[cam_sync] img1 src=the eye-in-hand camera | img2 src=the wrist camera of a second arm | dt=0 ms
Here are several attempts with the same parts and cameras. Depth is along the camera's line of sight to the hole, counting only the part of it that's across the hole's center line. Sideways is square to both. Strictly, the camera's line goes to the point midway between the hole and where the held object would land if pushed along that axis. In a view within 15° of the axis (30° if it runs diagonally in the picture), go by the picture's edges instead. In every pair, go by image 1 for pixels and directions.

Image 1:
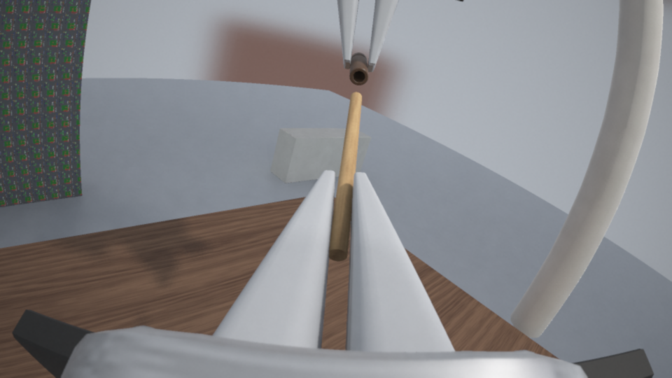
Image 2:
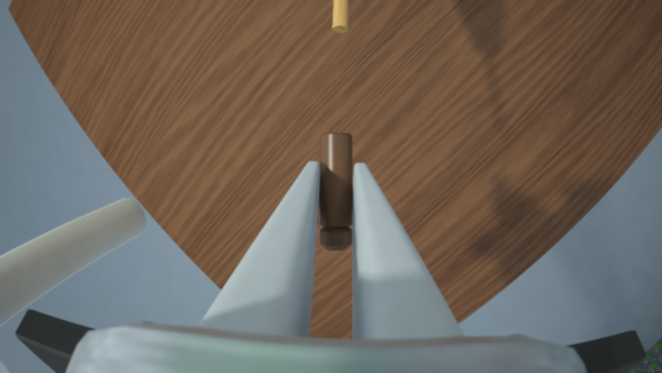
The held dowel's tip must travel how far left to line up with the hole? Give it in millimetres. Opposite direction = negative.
-1
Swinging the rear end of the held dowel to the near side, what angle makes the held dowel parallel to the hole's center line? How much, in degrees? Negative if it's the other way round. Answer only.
6
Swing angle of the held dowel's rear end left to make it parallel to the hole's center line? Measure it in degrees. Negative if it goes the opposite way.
-3
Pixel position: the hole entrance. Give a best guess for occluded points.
(359, 76)
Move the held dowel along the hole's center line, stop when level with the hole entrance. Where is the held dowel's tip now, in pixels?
(356, 74)
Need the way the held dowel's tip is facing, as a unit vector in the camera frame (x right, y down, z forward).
[0.10, -0.66, 0.74]

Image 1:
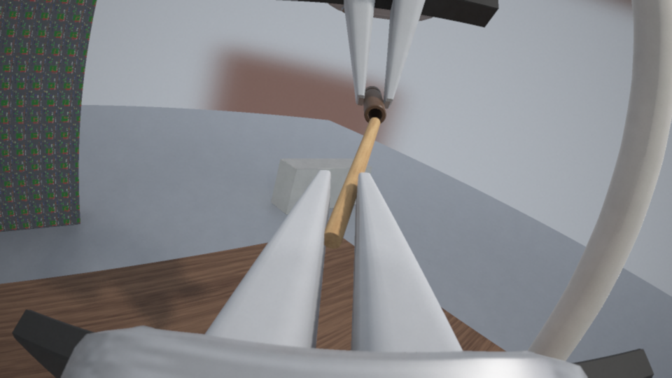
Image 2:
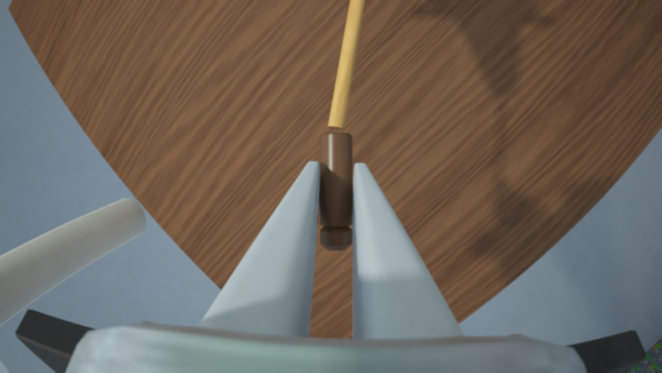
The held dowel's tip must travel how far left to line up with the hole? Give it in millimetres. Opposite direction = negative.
-1
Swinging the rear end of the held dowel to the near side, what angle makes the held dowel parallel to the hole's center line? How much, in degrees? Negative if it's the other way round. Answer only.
-2
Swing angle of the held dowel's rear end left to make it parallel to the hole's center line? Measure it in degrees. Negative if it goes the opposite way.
-9
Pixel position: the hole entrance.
(375, 115)
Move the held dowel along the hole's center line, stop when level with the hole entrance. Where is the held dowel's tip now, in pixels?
(374, 120)
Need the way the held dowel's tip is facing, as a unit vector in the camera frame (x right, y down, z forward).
[0.22, -0.50, 0.84]

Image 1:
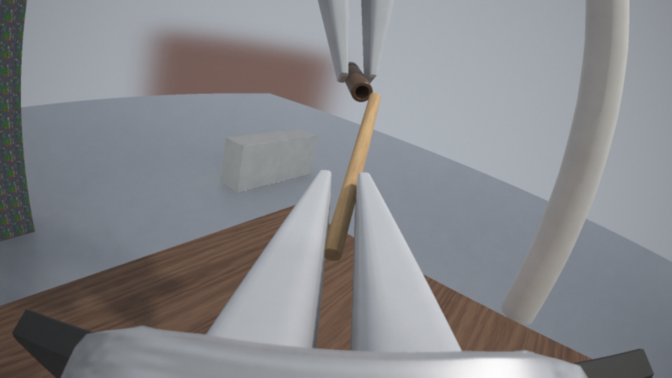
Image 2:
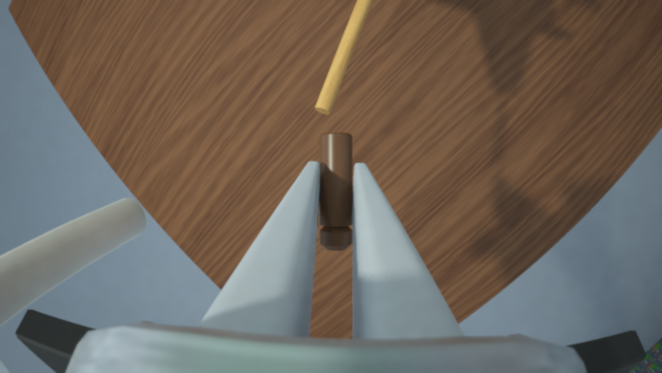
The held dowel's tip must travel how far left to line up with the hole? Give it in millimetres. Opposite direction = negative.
3
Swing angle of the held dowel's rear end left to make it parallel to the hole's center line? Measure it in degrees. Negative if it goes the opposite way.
-20
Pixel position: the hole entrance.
(362, 92)
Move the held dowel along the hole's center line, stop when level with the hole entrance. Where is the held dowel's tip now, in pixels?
(371, 91)
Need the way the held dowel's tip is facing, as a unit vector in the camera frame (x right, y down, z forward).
[0.21, -0.66, 0.72]
